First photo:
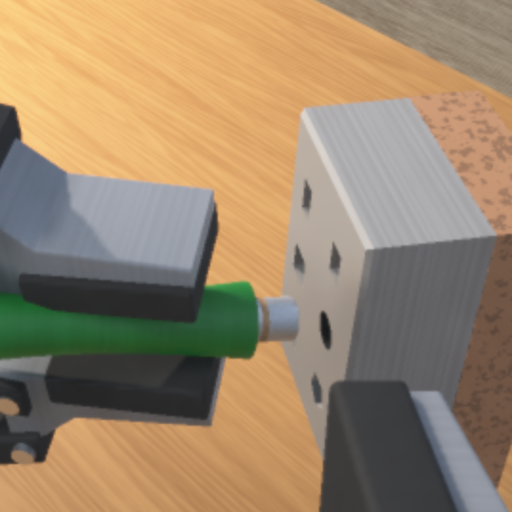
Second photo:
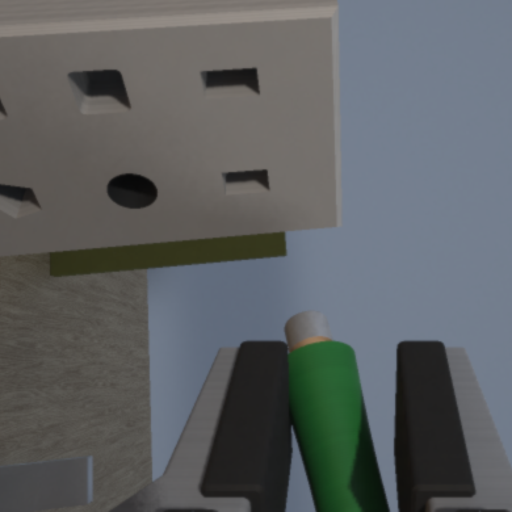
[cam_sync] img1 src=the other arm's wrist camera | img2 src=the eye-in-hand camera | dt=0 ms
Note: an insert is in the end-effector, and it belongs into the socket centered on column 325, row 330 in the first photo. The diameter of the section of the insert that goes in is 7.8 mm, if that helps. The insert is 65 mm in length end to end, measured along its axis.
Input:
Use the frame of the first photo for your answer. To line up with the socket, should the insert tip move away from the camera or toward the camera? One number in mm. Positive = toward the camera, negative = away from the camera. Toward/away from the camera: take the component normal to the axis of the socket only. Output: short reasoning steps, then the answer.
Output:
The first photo: tip at (291, 318), socket at (325, 330)
The second photo: tip at (305, 323), socket at (132, 191)
Let g be the gap along the axis, d the offset away from the first photo's camera, and s the offset downward in the first photo
s ≈ -2.9 mm
In the first photo it looks 5.6 mm out along the axis: 0.96 g + 0.27 d = 5.6
In the second photo it looks 32.3 mm across the axis (right is positive): -0.92 d - 0.39 s = 32.3
Solving: g = 15.4 mm, d = -33.9 mm
Answer: -33.9

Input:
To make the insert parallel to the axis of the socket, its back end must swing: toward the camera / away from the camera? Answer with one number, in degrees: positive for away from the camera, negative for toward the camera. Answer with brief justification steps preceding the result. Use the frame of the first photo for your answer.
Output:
If it were straight, the insert would be seen about 76° from end-on
It's seen about 70° from end-on
Its back end leans 76 - 70 = 6° toward the camera, so its tip points away from the camera
Answer: 6

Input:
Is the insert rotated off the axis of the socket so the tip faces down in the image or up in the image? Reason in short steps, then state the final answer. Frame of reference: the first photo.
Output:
Tip at (291, 318)
30 mm back along its center line: (126, 322)
If it were straight, that would be at (125, 338)
The difference has a component of 14.8 px up in the image
At about 5.87 px/mm, that's 14.8 / 5.87 = 2.5 mm
Its back end leans asin(2.5 / 30) = 5° that way, so its tip points down in the image
Answer: down

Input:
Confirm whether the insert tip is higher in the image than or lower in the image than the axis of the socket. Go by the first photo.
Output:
higher
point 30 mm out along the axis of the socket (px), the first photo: (184, 346)
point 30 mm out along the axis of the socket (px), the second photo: (105, 344)
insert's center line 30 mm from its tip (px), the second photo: (348, 492)
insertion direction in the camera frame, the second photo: [-0.12, -0.69, 0.71]
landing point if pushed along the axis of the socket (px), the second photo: (300, 257)
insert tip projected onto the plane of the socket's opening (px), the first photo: (374, 309)

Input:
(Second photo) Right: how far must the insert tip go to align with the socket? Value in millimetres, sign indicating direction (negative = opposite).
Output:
-29.8

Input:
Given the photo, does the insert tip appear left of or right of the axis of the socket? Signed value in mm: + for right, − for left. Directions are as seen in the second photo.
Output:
29.8
